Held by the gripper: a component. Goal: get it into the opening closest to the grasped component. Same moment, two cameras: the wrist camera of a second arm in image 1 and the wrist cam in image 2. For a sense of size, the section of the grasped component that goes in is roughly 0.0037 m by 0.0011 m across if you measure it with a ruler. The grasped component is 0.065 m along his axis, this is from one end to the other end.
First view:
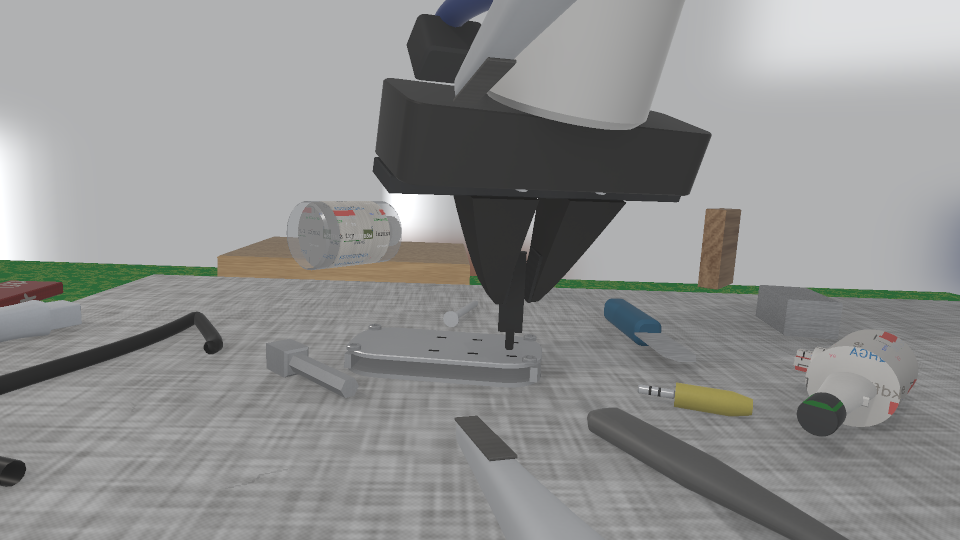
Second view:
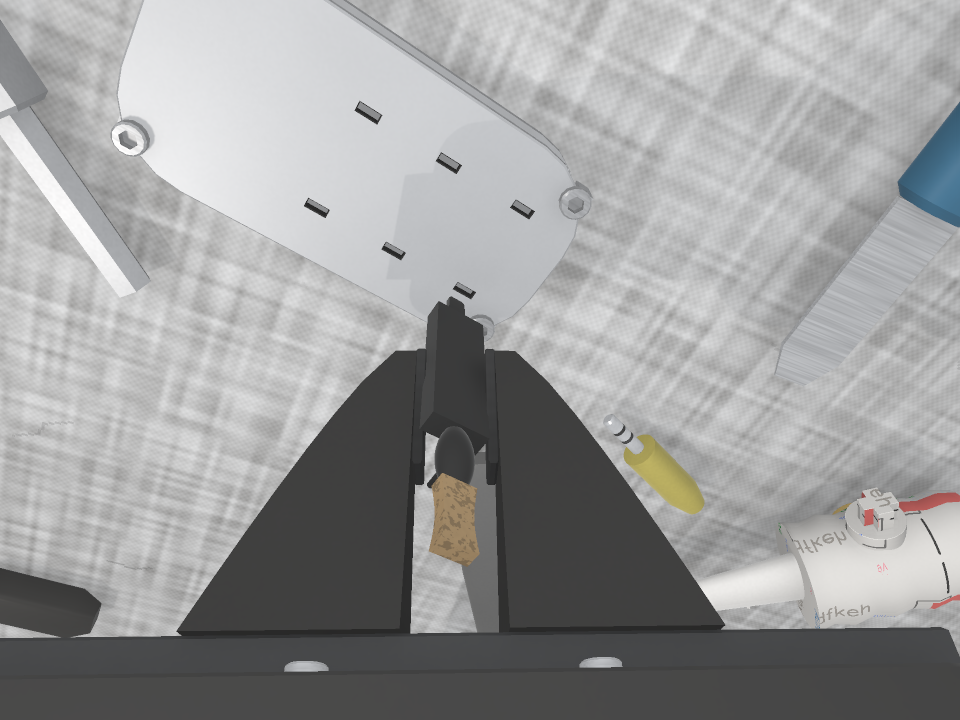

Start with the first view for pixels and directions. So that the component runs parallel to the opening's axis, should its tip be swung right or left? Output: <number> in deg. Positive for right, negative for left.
0

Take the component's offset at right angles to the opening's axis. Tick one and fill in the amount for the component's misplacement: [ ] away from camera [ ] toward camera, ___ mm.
Toward camera, 1.4 mm

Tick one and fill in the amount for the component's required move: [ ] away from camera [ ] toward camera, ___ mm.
Away from camera, 1.4 mm

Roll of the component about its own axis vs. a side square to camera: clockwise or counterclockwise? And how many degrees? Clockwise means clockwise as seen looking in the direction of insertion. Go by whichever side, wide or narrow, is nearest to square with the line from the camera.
Can't tell exactly from this view: probably between 15° clockwise and 39° counterclockwise. I'd look again from closer, or from another side.

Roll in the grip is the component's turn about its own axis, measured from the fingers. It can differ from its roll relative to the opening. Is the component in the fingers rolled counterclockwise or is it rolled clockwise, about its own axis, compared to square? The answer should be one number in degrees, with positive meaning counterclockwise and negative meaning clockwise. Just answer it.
-32
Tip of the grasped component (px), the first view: [509, 349]
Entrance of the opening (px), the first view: [511, 356]
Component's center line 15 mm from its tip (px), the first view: [510, 315]
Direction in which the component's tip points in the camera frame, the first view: [-0.04, 0.99, 0.16]
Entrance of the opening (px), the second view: [464, 290]
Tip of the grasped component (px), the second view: [455, 300]
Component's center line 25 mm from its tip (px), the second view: [455, 370]
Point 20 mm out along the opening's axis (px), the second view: [465, 342]
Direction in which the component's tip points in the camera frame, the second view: [-0.03, -0.56, 0.83]
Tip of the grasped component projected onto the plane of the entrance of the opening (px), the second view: [455, 293]
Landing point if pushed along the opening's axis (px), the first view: [508, 356]

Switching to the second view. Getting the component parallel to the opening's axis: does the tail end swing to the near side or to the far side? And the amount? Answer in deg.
0°
